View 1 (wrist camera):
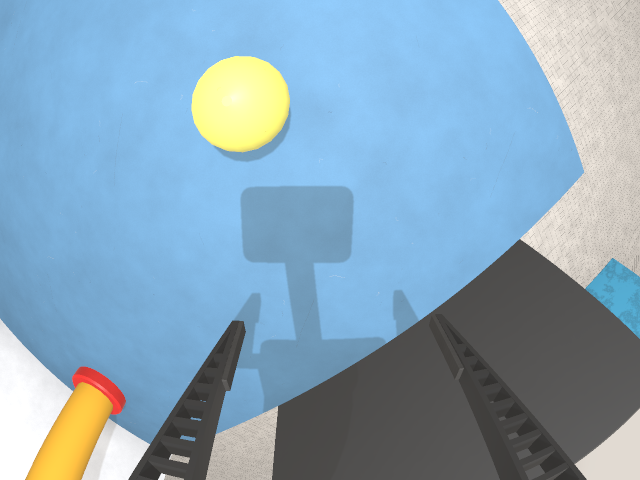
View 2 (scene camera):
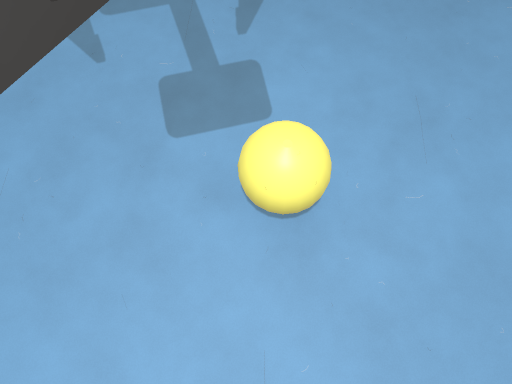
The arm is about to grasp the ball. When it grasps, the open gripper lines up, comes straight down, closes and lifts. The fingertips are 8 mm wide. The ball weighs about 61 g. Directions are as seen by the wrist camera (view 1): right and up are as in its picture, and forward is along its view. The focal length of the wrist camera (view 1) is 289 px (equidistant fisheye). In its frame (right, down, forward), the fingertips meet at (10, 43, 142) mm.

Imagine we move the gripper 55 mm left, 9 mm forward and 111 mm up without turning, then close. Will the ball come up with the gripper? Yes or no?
Yes
